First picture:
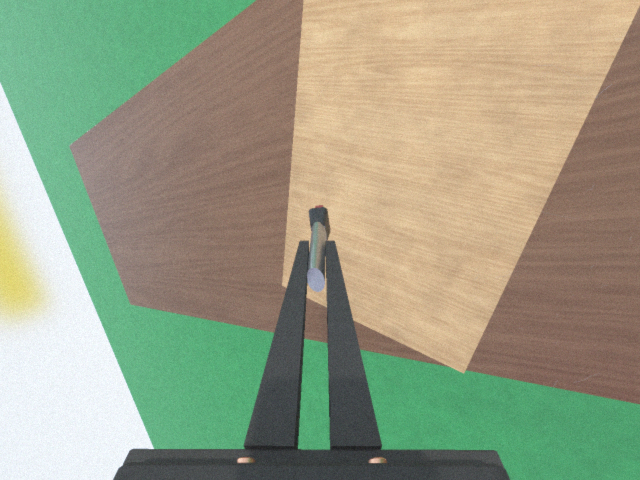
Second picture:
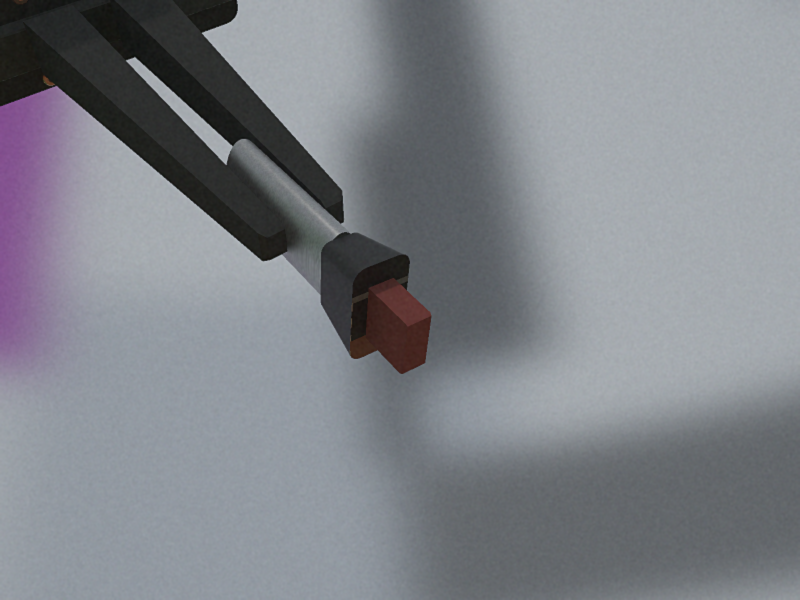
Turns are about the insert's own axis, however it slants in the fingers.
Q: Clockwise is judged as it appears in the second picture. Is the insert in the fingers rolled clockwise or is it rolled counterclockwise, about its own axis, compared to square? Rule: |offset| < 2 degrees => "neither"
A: Clockwise
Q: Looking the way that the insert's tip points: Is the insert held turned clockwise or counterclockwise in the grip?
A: Counterclockwise
